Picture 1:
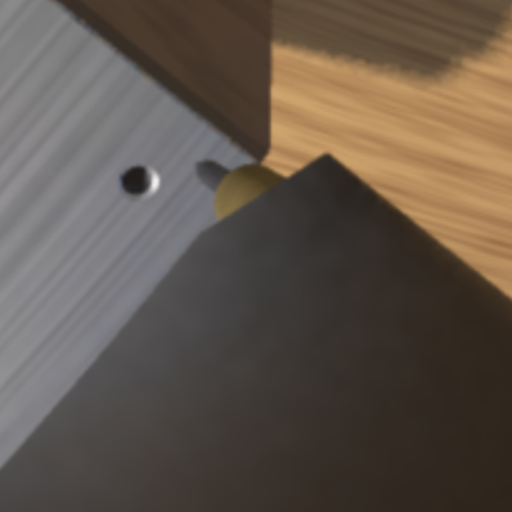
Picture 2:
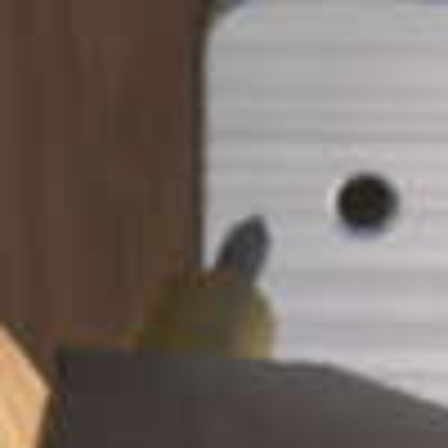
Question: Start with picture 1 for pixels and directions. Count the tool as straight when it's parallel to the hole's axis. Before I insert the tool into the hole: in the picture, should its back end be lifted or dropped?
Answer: Dropped
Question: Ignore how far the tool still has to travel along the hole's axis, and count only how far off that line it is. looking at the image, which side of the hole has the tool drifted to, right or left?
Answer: right
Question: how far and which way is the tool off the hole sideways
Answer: 5.4 mm right
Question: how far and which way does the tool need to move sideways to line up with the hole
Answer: 5.4 mm left
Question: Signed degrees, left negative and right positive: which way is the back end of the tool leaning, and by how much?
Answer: +3°
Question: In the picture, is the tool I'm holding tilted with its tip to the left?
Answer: Yes
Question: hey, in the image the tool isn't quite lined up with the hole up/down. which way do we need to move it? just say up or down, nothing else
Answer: down
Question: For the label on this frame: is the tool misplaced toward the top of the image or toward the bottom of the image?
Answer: Top
